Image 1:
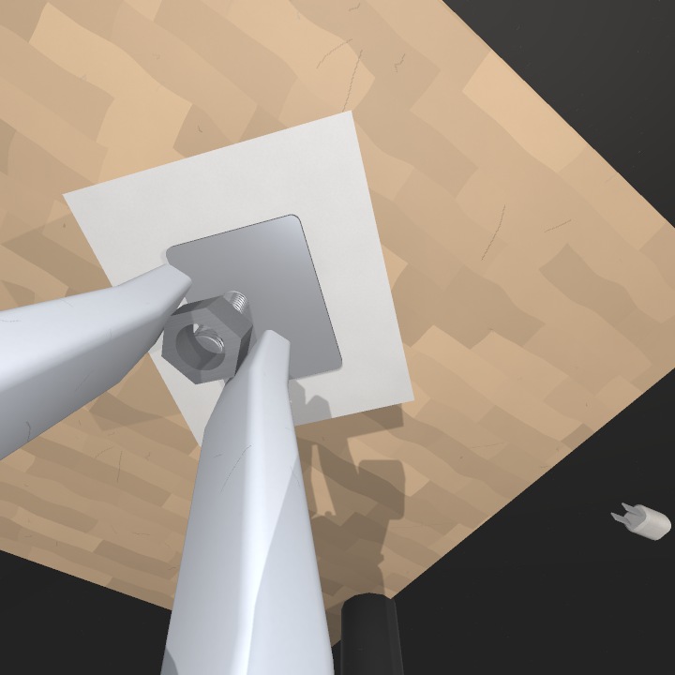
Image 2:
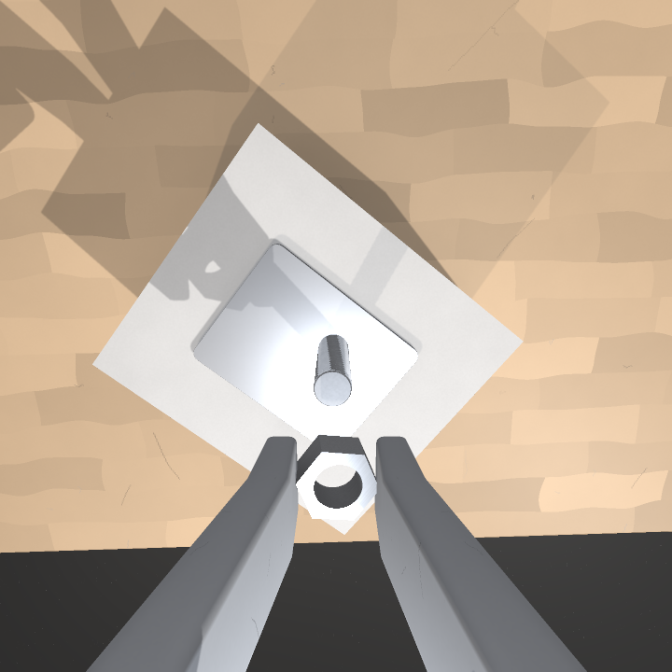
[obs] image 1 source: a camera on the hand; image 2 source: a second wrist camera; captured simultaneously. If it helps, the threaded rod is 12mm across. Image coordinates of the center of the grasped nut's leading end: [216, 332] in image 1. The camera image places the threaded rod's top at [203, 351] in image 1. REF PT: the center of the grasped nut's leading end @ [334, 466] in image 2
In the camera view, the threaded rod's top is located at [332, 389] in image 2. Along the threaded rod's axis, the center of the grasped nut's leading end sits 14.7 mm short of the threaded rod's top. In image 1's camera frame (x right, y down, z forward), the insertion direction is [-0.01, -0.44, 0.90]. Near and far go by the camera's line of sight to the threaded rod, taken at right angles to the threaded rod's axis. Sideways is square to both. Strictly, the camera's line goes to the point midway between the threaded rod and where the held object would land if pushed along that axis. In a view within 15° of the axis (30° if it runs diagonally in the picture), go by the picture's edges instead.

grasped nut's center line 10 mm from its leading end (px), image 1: [200, 347]
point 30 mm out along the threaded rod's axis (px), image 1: [167, 408]
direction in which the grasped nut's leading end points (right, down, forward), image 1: [0.08, -0.38, 0.92]
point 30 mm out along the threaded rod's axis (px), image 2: [331, 435]
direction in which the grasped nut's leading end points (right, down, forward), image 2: [-0.11, -0.25, 0.96]
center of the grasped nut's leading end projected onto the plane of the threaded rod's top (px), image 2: [334, 441]
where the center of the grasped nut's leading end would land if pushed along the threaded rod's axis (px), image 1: [229, 311]

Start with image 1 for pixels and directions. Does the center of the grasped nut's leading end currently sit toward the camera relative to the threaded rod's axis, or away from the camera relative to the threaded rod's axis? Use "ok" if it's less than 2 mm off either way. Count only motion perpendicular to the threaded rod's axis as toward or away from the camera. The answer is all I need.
toward

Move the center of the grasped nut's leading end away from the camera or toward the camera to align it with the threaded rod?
away

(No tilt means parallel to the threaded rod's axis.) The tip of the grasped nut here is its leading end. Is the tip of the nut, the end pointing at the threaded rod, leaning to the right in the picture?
Yes

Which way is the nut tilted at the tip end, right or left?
Right
